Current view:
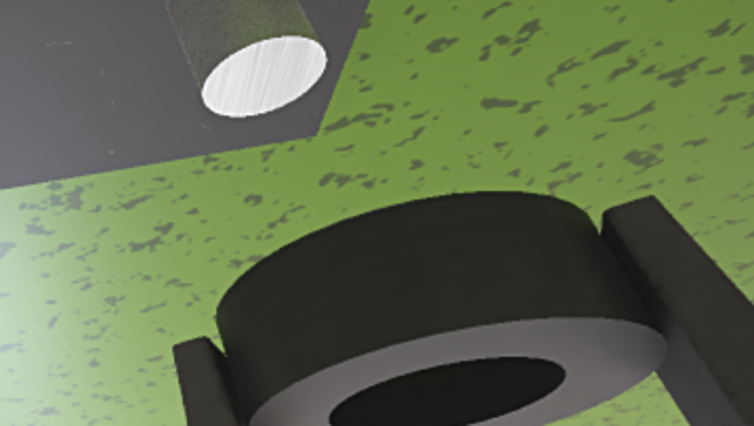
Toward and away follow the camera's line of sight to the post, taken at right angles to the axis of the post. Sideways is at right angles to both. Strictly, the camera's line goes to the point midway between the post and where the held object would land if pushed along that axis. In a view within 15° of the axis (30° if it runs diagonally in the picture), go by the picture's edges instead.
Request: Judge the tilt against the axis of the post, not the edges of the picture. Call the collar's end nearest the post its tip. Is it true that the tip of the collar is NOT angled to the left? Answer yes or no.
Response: yes
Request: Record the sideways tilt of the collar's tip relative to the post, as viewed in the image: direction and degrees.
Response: Right, 2°
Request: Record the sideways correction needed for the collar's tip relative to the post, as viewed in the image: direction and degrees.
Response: Left, 2°
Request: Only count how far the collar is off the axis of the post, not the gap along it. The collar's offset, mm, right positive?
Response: 3 mm
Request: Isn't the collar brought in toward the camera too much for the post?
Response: No
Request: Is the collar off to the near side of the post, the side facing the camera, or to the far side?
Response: far
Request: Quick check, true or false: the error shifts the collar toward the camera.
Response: False
